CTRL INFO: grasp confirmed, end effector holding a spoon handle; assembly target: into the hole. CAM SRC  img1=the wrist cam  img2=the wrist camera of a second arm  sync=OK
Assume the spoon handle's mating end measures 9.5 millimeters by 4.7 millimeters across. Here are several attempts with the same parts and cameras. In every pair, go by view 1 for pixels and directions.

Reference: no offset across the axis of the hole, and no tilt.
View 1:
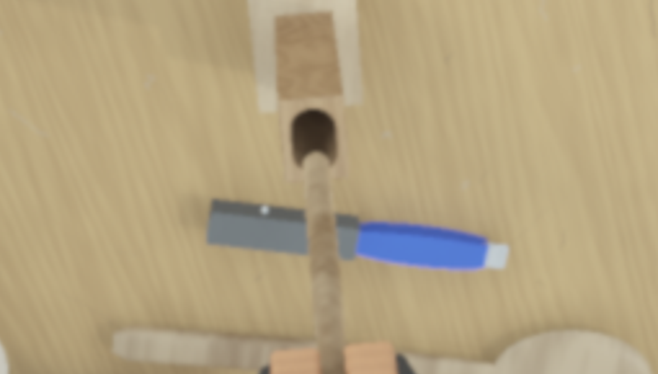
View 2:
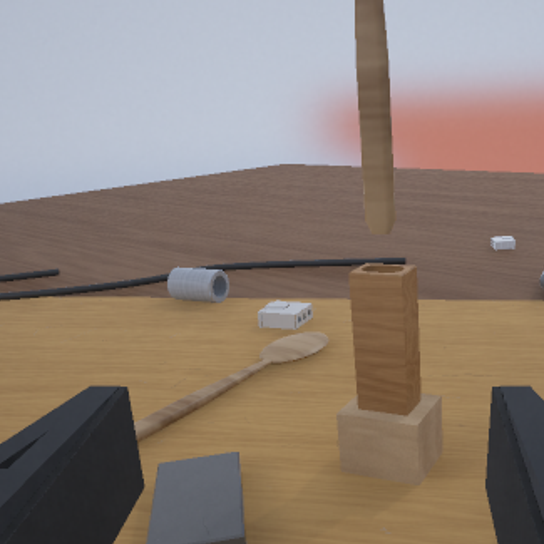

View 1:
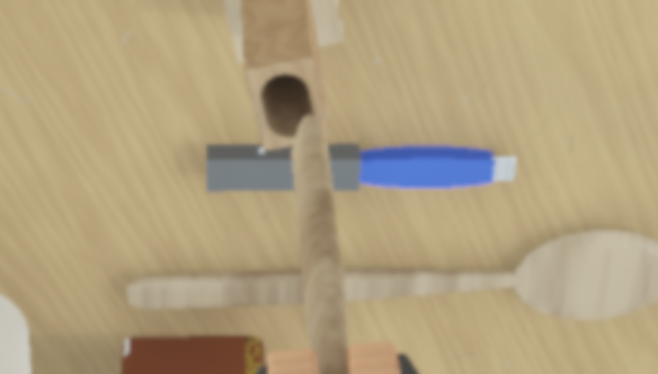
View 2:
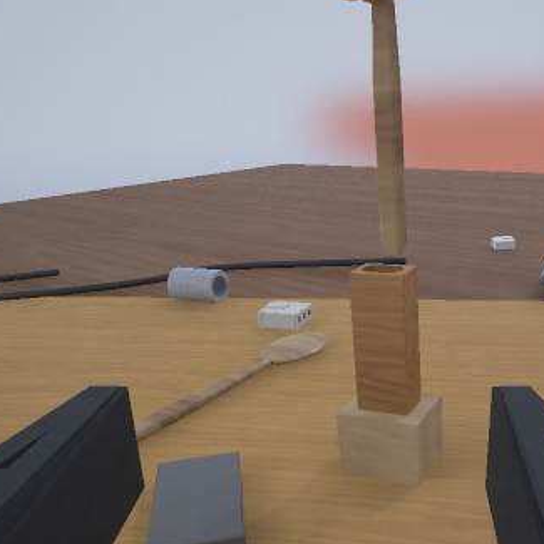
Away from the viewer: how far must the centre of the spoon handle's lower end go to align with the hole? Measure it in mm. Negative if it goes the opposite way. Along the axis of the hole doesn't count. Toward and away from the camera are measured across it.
-2.5
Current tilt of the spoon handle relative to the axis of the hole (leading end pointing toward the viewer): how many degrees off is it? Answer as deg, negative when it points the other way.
0
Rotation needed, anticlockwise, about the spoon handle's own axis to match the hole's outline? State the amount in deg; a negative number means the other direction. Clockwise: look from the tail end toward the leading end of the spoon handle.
25

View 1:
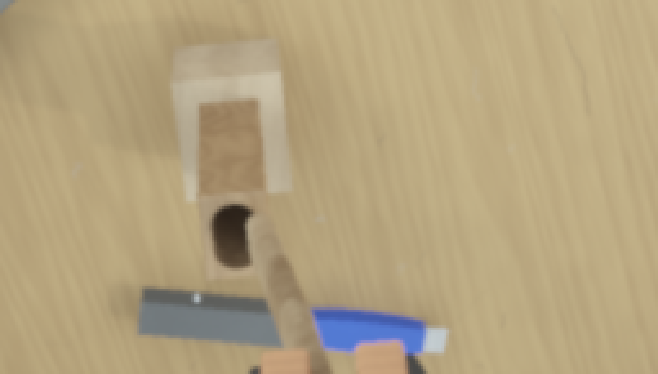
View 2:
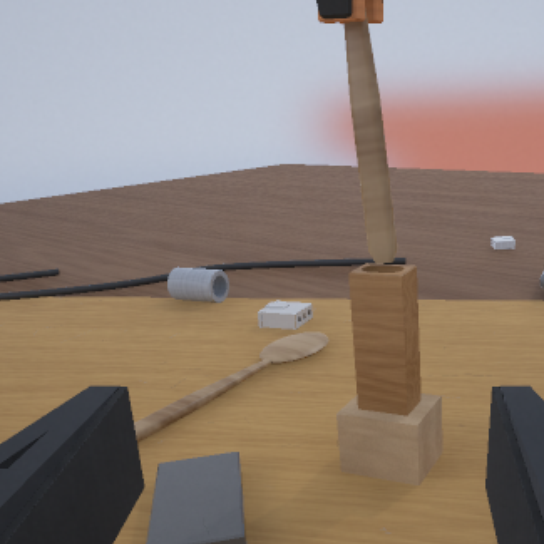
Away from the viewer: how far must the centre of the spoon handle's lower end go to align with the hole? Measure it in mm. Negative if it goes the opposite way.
1.5
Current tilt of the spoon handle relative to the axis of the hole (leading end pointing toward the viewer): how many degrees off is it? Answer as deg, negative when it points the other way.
-8
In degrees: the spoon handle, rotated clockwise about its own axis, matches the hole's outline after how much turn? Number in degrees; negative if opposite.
0

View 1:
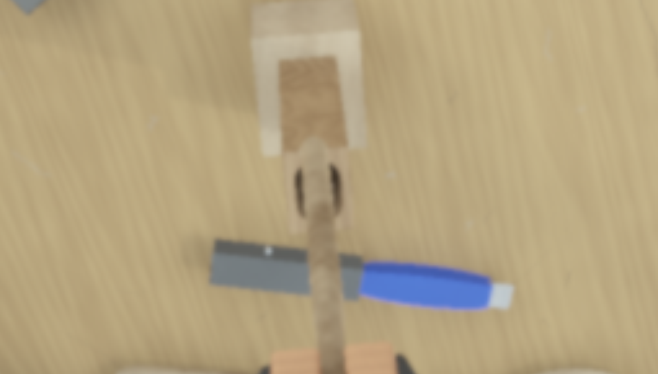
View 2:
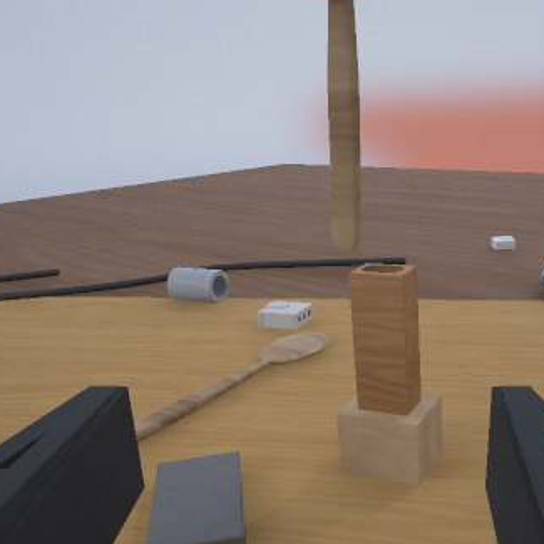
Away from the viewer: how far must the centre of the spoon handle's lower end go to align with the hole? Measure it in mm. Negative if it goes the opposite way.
11.5
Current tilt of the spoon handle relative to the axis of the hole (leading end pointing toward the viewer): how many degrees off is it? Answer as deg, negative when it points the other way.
3
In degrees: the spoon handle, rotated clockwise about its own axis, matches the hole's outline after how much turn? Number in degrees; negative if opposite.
0

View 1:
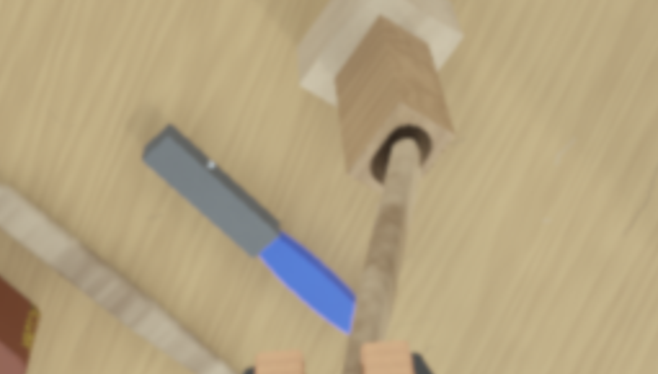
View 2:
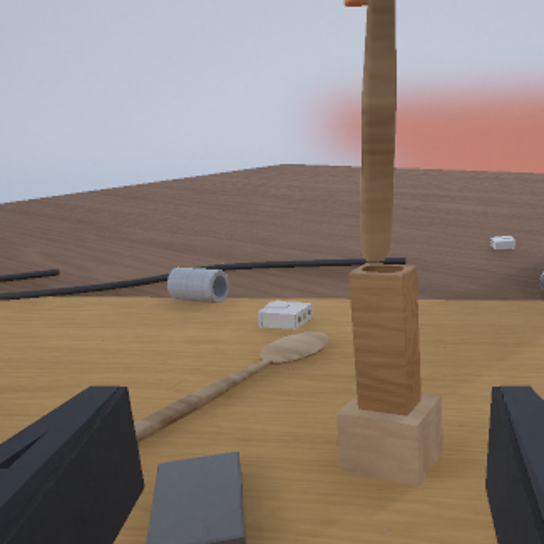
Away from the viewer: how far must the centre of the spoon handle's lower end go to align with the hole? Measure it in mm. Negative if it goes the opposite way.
1.6
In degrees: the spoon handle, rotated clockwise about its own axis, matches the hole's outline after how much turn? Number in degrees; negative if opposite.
38

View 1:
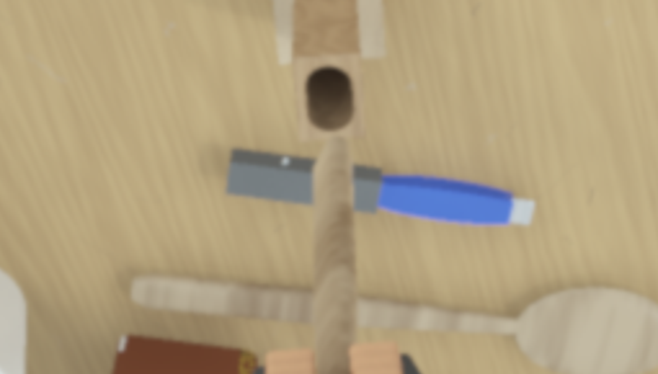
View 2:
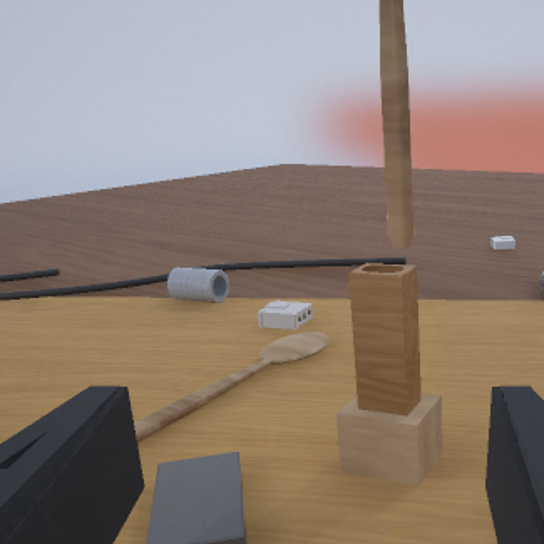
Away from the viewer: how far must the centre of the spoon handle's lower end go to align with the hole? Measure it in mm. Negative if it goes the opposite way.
-6.3
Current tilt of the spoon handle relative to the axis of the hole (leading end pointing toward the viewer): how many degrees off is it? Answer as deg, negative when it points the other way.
0
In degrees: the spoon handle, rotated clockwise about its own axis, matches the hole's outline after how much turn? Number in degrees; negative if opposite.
-29
